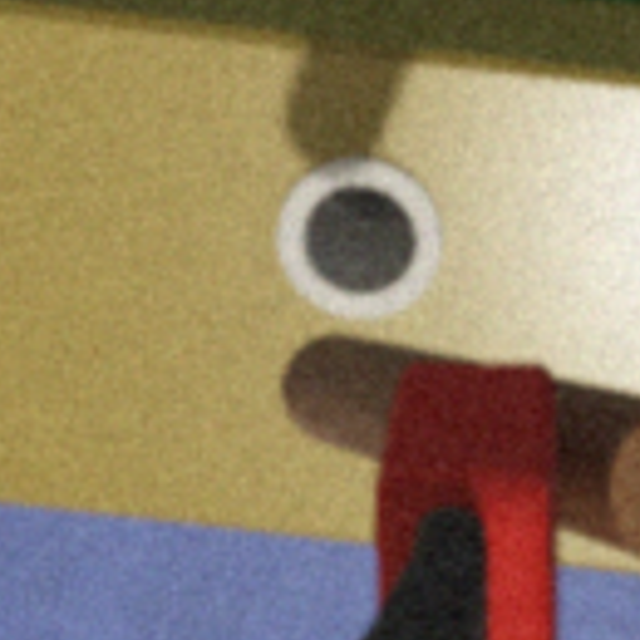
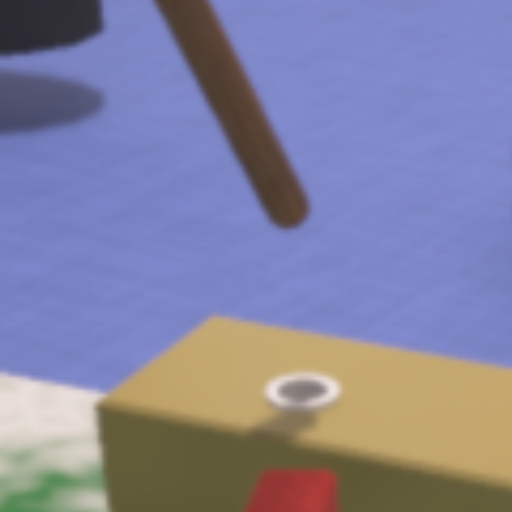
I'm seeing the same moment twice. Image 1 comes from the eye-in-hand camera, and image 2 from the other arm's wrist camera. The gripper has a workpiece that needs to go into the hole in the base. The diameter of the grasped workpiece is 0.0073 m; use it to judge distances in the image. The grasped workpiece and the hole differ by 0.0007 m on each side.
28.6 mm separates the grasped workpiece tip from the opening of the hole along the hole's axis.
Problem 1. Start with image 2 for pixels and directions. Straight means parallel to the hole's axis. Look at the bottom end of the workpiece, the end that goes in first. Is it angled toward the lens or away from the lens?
away
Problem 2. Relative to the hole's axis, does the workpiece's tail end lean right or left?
left
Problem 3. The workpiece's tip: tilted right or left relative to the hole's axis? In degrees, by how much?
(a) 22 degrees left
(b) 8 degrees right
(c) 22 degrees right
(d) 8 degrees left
c
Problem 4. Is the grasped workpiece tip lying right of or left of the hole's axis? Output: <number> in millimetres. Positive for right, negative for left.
+0.5
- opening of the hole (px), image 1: (359, 240)
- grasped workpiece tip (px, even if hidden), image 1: (325, 385)
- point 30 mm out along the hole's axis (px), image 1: (320, 368)
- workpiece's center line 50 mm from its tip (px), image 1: (522, 441)
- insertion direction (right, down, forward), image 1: [0.01, -0.37, 0.93]
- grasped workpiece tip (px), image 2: (296, 225)
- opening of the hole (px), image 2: (302, 390)
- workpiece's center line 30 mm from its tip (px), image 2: (211, 58)
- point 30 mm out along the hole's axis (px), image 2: (293, 220)
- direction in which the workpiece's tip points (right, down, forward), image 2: [0.34, 0.69, 0.64]
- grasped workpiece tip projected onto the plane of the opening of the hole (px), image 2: (304, 385)
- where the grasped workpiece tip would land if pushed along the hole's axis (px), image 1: (362, 262)
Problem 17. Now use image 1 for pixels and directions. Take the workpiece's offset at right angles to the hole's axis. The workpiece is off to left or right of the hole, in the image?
Right
